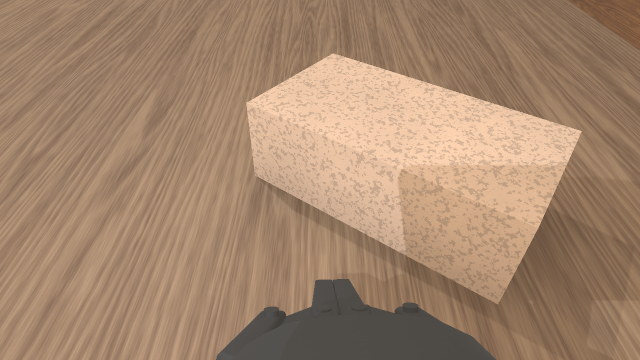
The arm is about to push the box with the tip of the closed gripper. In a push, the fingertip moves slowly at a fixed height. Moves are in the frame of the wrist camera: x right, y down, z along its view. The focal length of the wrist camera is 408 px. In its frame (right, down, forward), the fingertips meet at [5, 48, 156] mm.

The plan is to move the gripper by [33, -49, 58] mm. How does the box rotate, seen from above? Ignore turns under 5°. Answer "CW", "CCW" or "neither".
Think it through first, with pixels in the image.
The push goes from [332, 304] to [391, 177].
In the image, it goes mostly up.
The center of mass is at [400, 155]. Projected to the push's height, it's at [398, 167].
The push's line passes through the center of mass.
Pushing up, through the center of mass, slides it with almost no turn.
Answer: neither
